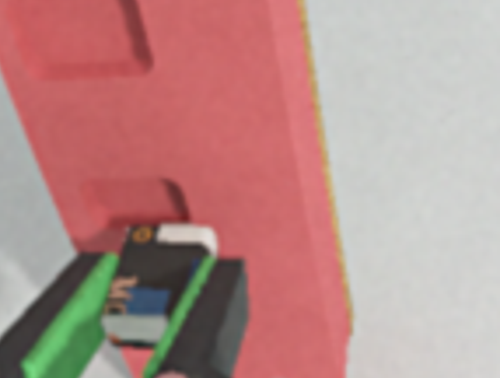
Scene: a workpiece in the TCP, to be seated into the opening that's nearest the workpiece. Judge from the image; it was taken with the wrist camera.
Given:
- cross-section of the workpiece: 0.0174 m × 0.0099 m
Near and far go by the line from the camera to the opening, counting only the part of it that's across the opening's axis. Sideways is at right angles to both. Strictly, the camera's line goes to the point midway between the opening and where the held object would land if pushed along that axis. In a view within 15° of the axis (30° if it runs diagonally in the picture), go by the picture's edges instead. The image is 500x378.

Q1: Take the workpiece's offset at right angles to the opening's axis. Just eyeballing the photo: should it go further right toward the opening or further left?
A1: It should go further left.

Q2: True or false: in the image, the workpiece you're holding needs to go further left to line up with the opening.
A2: True

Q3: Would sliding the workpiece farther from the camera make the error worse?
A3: Yes
